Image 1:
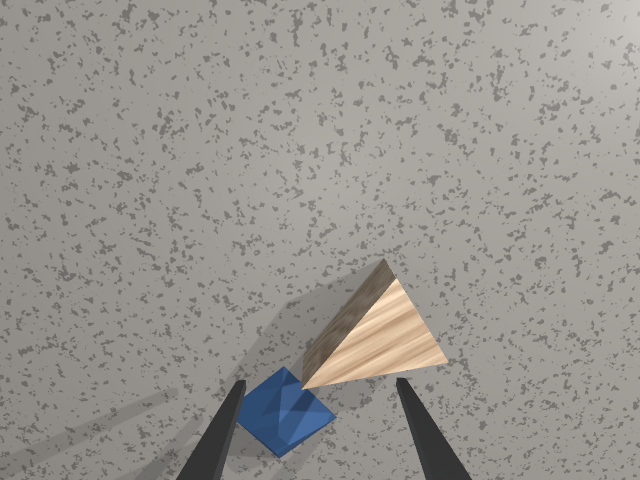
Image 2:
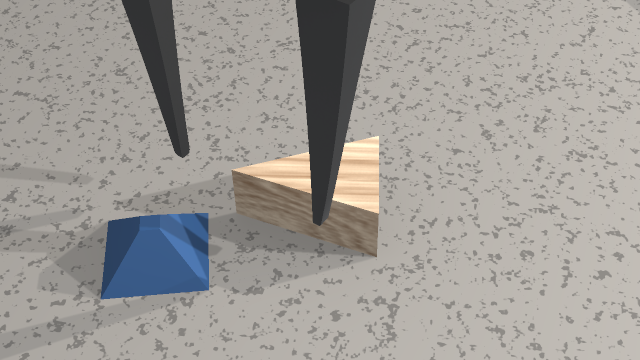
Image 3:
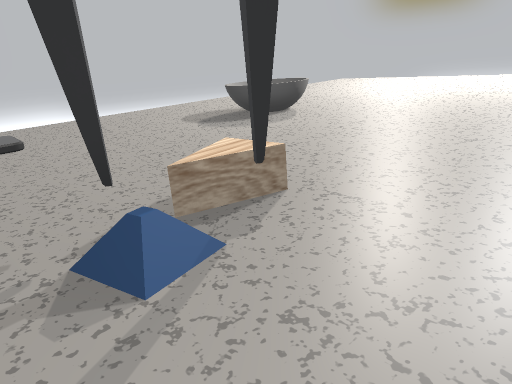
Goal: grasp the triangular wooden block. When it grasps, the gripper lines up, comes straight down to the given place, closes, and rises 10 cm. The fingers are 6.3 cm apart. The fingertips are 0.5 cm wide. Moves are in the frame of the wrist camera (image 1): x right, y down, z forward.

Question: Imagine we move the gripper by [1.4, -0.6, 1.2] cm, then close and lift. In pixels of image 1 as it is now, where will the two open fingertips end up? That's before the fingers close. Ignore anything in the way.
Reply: [283, 358] and [421, 356]

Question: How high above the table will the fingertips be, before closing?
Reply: 0.7 cm

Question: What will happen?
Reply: It's held firmly, and lifts cleanly.

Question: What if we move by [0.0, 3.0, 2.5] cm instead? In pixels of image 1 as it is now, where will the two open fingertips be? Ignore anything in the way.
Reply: [257, 422] and [384, 420]
